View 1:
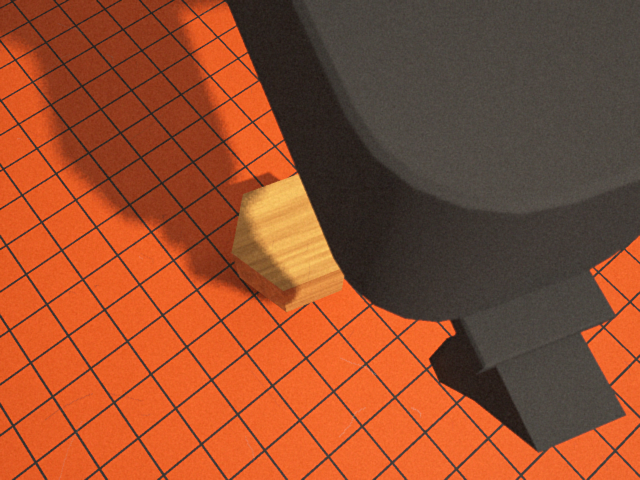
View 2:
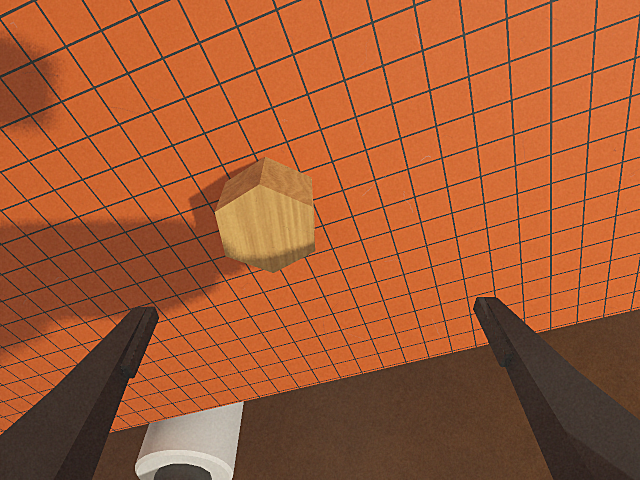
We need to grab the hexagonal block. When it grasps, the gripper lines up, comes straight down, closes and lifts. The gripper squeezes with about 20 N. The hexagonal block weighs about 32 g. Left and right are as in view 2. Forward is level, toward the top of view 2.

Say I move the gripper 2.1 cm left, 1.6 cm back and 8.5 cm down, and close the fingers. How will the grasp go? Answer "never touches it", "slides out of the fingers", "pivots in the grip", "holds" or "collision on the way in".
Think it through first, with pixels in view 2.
Open fingertips: [175, 214] and [370, 209]
Their height above the table: 1.0 cm
Way in: clear.
The fingers overlap it by 2.0 cm from their tips.
Width at the pads: 4.5 cm
Once gripped, the pads press on it head-on.
Weight: about 32 g
Center of mass: [269, 215], 0.1 cm horizontally from the middle of where it's gripped
The pads can hold that.
Answer: holds

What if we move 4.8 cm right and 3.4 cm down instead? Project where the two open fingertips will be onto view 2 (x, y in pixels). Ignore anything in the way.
[305, 245] and [561, 238]

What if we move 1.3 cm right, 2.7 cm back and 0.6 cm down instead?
[215, 348] and [485, 340]

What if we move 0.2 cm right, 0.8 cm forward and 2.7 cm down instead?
[180, 242] and [458, 235]
